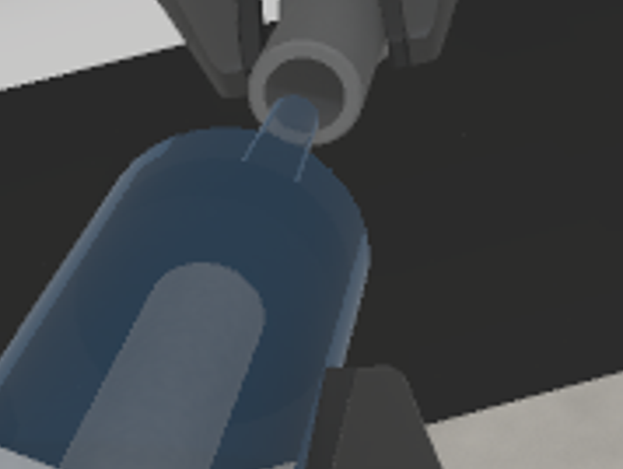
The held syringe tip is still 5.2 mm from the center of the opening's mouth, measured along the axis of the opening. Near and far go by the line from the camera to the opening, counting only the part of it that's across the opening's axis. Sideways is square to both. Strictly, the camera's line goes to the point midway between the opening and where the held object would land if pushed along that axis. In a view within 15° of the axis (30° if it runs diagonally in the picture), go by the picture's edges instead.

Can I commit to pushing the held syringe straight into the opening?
Yes. It's lined up and straight, so slide it straight in.
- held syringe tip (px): (294, 117)
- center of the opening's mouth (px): (304, 95)
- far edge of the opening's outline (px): (289, 128)
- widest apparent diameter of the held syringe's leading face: 50 px
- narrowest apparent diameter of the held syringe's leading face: 44 px
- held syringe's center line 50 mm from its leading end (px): (139, 461)
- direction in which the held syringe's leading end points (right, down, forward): [-0.01, -0.31, 0.95]
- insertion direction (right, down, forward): [-0.01, -0.31, 0.95]
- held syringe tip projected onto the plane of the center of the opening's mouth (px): (304, 95)
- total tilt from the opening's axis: 0 degrees
